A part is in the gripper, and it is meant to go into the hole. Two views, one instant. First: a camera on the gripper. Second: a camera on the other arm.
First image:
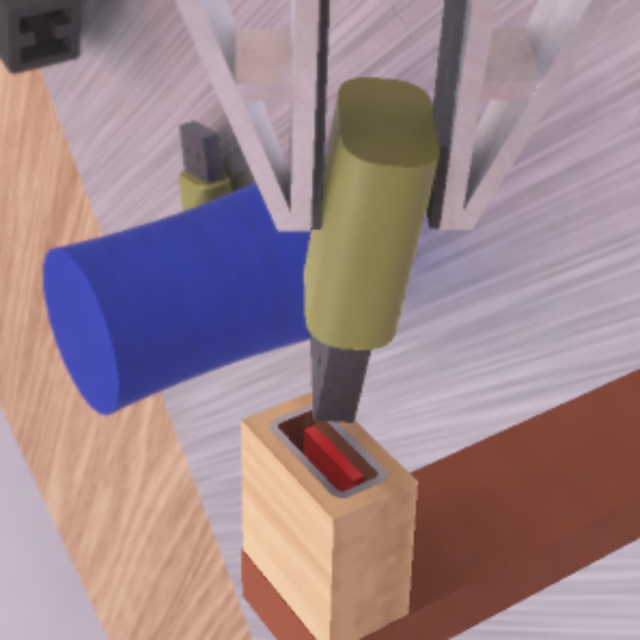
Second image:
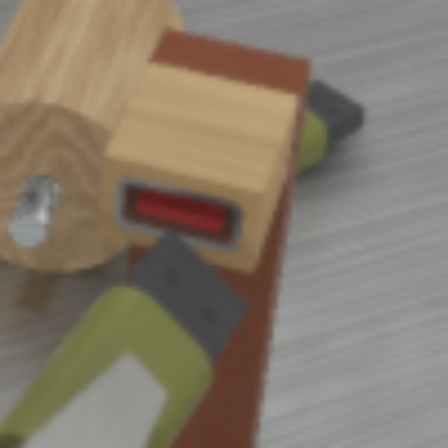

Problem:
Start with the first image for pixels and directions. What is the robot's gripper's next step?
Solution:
Swing the part's rear end 7° to the left and 8° further from the camera, pivoting on its leading end. Turn it 31° anticlockwise, as seen from its rear end. Move the part 5.4 mm nearer to the camera. Then push it straight in.

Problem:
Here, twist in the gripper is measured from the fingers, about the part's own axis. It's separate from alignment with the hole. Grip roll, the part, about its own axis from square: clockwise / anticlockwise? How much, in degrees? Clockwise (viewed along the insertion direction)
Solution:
1° clockwise

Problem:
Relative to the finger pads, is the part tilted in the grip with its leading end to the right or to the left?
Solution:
left
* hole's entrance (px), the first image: [326, 449]
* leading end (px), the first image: [331, 381]
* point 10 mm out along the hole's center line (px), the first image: [328, 377]
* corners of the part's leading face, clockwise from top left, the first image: [309, 340], [349, 343], [354, 424], [312, 421]
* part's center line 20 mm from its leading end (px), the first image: [360, 247]
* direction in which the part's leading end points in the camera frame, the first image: [-0.11, 0.78, 0.62]
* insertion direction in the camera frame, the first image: [0.01, 0.87, 0.50]
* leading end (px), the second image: [201, 276]
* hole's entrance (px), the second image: [178, 214]
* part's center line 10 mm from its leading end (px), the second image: [161, 330]
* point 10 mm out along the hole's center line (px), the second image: [154, 269]
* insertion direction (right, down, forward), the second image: [0.27, -0.37, 0.89]
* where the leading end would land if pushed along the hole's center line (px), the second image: [212, 247]
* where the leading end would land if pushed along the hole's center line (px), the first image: [330, 417]

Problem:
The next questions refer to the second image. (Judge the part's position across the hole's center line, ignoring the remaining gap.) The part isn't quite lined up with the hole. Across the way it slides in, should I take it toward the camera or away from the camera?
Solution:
toward

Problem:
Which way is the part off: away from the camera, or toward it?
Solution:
away
